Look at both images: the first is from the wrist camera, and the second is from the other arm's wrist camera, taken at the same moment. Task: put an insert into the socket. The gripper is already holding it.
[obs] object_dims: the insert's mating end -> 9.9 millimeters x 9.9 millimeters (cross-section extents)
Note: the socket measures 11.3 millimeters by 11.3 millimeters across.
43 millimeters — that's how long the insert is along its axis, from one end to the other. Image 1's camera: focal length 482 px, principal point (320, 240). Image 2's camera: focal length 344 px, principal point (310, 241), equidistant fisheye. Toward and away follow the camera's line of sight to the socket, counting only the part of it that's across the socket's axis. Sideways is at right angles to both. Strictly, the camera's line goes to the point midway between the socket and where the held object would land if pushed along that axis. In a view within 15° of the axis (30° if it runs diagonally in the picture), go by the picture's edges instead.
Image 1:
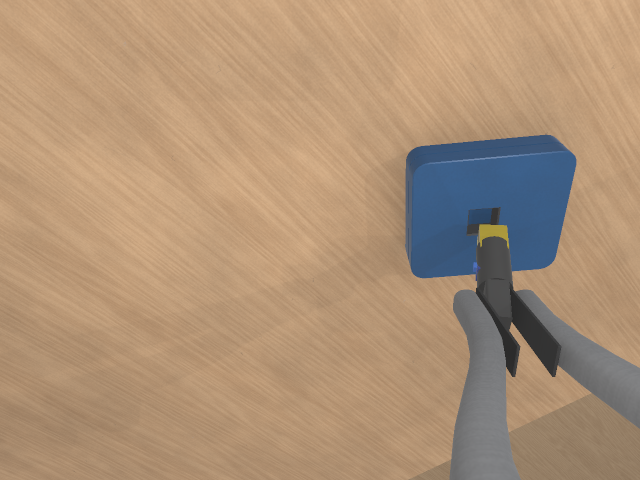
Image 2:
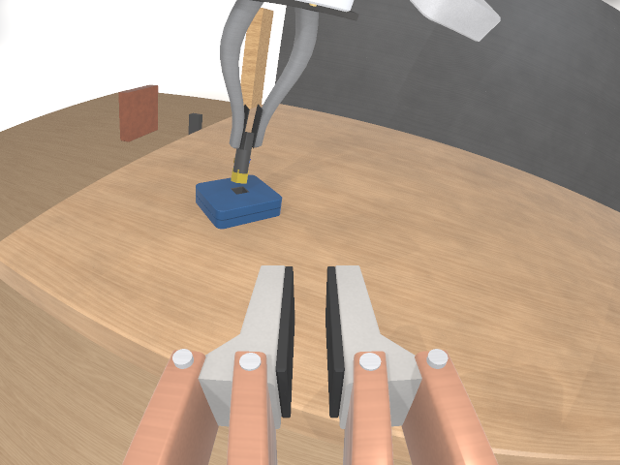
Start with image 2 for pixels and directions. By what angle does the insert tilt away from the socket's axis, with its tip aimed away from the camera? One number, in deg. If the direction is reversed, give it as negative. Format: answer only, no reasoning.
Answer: -18
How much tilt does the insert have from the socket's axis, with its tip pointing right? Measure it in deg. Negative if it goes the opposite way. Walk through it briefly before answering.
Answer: Tip at (238, 182)
30 mm back along its center line: (244, 147)
If it were straight, that would be at (241, 148)
The difference has a component of 3.2 px right
At about 1.22 px/mm, that's 3.2 / 1.22 = 2.6 mm
Its rear end leans asin(2.6 / 30) = 5° that way, so its tip points left
So: -5
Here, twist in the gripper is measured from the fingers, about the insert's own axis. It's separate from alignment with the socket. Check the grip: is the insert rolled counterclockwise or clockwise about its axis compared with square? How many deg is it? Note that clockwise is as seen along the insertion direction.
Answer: 8 degrees counterclockwise
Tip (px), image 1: (491, 233)
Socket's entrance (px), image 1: (483, 221)
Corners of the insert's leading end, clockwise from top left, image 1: (480, 224), (506, 225), (502, 242), (477, 241)
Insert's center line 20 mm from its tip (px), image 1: (494, 273)
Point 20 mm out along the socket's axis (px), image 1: (499, 250)
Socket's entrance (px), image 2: (239, 190)
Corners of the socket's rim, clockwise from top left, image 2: (231, 188), (242, 186), (248, 191), (236, 194)
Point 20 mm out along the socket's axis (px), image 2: (241, 168)
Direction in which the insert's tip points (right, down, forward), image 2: [-0.18, 0.95, 0.26]
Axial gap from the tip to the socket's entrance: 7.2 mm
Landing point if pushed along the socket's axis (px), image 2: (238, 190)
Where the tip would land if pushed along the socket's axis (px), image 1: (486, 223)
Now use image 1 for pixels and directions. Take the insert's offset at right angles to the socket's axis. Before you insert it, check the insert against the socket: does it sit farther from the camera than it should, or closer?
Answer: Farther
